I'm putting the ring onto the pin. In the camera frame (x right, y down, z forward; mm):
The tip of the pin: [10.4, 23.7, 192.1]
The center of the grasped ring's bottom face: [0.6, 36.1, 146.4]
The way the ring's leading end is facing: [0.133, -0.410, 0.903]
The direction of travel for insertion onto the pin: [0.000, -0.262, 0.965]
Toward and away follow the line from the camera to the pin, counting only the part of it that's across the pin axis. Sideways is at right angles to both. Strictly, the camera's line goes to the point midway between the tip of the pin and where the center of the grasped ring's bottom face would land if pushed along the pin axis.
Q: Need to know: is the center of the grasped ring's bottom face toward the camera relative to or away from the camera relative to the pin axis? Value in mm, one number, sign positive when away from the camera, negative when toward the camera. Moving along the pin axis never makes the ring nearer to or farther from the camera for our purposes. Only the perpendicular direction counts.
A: -0.8
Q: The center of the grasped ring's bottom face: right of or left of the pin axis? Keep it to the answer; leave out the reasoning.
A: Left
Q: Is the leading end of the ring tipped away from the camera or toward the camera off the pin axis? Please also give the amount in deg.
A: Toward, 9°
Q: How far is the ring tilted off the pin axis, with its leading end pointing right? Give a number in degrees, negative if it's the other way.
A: +8
